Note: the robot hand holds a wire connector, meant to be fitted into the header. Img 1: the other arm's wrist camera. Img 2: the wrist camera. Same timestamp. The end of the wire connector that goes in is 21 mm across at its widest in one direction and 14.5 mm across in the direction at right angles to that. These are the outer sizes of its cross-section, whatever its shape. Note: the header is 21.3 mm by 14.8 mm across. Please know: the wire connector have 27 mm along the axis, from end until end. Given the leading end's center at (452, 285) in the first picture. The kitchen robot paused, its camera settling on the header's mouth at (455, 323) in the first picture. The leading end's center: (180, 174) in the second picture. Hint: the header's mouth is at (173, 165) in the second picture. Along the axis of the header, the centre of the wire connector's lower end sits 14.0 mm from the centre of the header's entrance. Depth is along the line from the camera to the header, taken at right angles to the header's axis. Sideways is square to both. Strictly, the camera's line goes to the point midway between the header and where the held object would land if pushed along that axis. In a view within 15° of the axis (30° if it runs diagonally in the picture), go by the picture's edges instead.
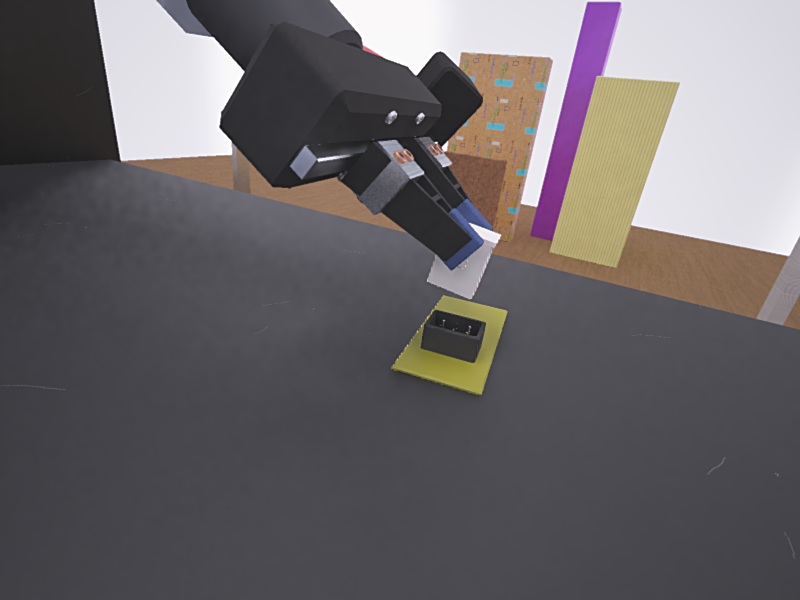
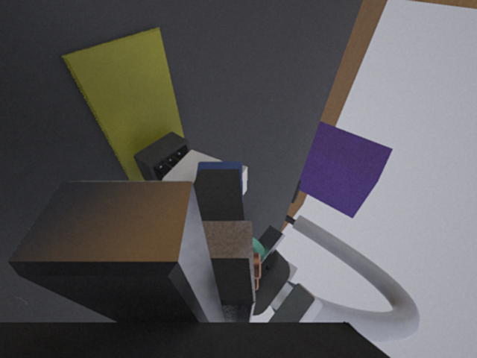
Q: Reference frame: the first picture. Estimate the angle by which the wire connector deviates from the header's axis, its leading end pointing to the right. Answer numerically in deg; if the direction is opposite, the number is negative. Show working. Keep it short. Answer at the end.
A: Leading end at (452, 285)
10 mm back along its center line: (459, 265)
If it were straight, that would be at (455, 264)
The difference has a component of 4.1 px to the right
At about 2.31 px/mm, that's 4.1 / 2.31 = 1.8 mm
Its back end leans asin(1.8 / 10) = 10° that way, so its leading end points to the left
=> -10

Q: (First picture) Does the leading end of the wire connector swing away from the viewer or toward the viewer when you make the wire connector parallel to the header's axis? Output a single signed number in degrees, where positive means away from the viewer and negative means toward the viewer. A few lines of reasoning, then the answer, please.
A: If it were straight, the wire connector would be seen about 68° from end-on
It's seen about 67° from end-on
Its back end leans 68 - 67 = 1° toward the viewer, so its leading end points away from the viewer
=> -1

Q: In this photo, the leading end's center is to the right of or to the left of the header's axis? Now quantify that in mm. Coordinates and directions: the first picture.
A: Left, 4.6 mm

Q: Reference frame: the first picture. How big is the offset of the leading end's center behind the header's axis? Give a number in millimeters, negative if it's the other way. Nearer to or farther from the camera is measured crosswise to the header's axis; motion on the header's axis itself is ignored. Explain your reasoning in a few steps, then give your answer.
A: The first picture: leading end at (452, 285), header at (455, 323)
The second picture: leading end at (180, 174), header at (173, 165)
Let g be the gap along the axis, d the offset away from the first picture's camera, and s the offset to the right in the first picture
s ≈ -4.6 mm
In the first picture it looks 16.3 mm out along the axis: 0.89 g + 0.45 d + 0.01 s = 16.3
In the second picture it looks 4.8 mm out along the axis: 0.77 g - 0.6 d + 0.21 s = 4.8
Solving: g = 14.1 mm, d = 8.5 mm
=> 8.5

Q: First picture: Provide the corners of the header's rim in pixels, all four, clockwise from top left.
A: (437, 311), (482, 322), (476, 336), (428, 324)

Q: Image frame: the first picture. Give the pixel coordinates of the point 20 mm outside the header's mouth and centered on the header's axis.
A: (463, 281)

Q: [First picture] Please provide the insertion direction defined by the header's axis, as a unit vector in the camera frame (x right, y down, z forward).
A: [-0.11, 0.90, 0.42]

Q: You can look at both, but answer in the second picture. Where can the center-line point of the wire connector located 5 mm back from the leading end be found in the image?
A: (190, 178)

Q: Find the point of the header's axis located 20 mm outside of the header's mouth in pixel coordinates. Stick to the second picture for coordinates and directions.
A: (201, 184)

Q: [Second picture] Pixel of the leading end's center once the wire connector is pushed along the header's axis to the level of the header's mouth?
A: (160, 161)

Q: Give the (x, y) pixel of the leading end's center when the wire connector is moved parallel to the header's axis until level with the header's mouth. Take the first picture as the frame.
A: (447, 313)
